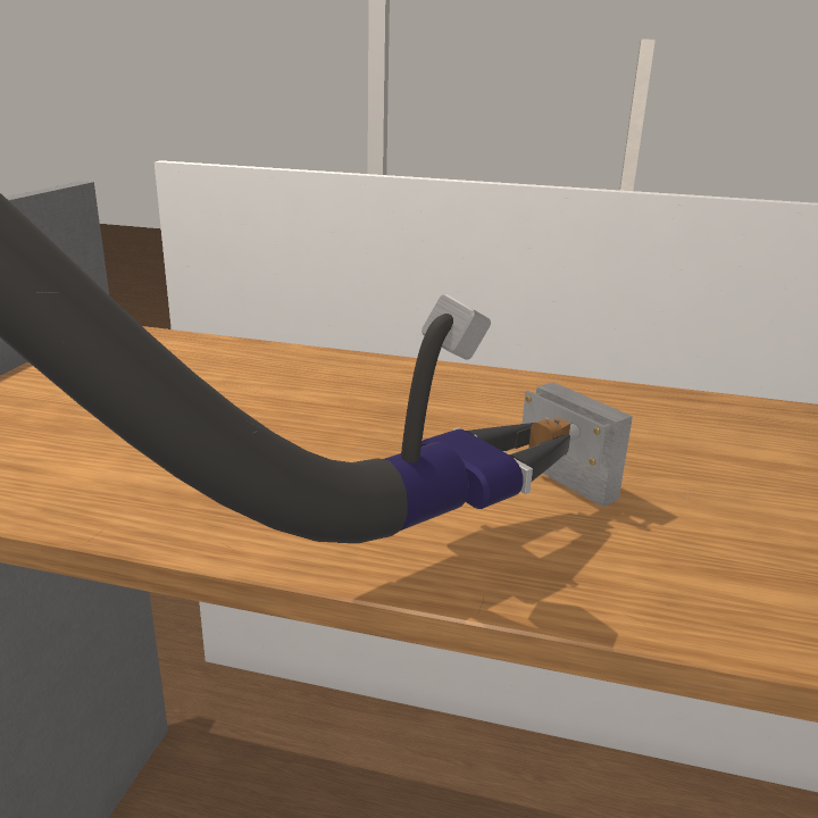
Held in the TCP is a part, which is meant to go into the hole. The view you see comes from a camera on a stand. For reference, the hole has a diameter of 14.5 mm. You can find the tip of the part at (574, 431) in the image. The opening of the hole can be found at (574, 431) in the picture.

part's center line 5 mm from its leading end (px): (570, 432)
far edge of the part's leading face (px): (568, 433)
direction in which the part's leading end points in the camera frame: [0.80, -0.22, 0.56]
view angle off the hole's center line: 45°
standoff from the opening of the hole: 2.8 mm
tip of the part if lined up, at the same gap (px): (572, 432)
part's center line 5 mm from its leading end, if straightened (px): (570, 432)
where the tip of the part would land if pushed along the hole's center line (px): (576, 430)
